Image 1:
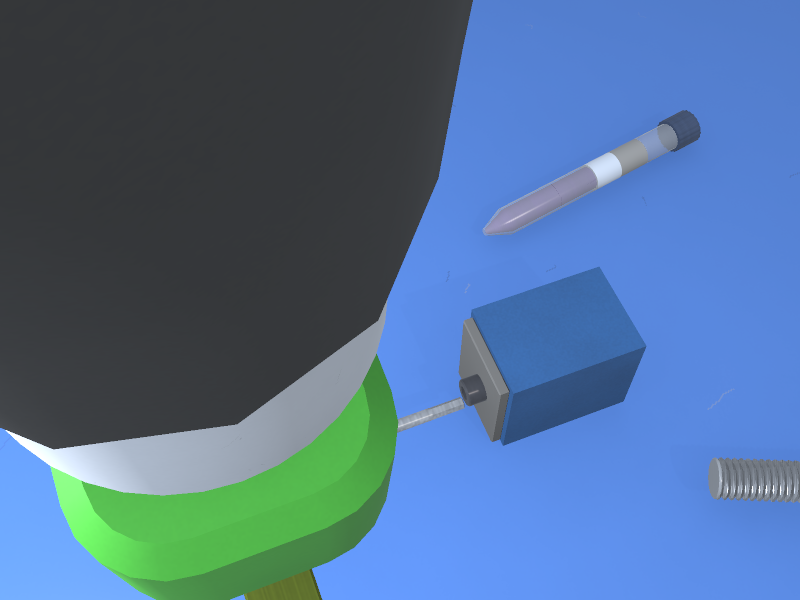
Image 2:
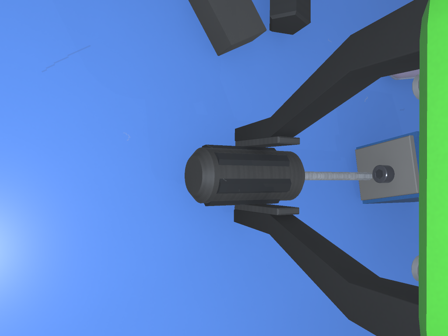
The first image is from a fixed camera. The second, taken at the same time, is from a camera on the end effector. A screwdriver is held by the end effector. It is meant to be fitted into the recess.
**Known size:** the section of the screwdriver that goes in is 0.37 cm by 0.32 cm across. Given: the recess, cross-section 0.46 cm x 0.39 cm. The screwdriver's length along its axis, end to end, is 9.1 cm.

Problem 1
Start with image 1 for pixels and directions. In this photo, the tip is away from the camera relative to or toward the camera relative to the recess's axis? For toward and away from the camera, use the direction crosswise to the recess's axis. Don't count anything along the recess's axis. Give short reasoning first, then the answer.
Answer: Image 1: tip at [462, 402], recess at [463, 393]
Image 2: tip at [369, 176], recess at [379, 173]
Let g be the gap along the axis, d the offset away from image 1's camera, and s the offset downward in image 1
s ≈ 2.4 mm
In image 1 it looks 1.2 mm out along the axis: 0.98 g + 0.22 d = 1.2
In image 2 it looks 4.1 mm out along the axis: 0.63 g + 0.75 d + 0.19 s = 4.1
Solving: g = 0.2 mm, d = 4.7 mm
Final answer: away

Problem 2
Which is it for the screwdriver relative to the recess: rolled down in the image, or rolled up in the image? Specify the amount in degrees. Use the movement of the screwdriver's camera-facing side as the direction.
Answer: Hard to tell from this view: probably between 14° up and 21° down. I'd look again from closer, or from another side.

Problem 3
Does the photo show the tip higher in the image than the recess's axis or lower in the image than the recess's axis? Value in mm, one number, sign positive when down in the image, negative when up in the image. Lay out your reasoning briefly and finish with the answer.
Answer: Tip at [462, 402], recess at [463, 393]
Gap along the axis ≈ 0.2 mm
Pushed straight in, it lands at [463, 402]
Its miss has a component of 8.2 px down in the image
Scale that way ≈ 3.48 px/mm
Offset = 8.2 / 3.48 = 2.4 mm
Final answer: 2.4

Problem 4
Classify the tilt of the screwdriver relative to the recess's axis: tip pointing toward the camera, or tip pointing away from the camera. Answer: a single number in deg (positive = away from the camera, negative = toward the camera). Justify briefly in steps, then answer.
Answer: If it were straight, the screwdriver would be seen about 78° from end-on
It's seen about 77° from end-on
Its tail end leans 78 - 77 = 1° toward the camera, so its tip points away from the camera
Final answer: 1
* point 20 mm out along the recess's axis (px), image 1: [398, 416]
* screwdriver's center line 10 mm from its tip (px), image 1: [431, 413]
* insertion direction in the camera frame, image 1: [0.93, -0.31, 0.19]
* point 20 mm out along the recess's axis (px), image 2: [347, 173]
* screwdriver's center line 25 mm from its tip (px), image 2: [330, 176]
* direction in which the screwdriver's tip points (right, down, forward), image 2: [0.85, 0.01, 0.52]
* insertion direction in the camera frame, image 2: [0.86, 0.02, 0.52]
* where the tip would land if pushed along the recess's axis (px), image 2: [369, 176]
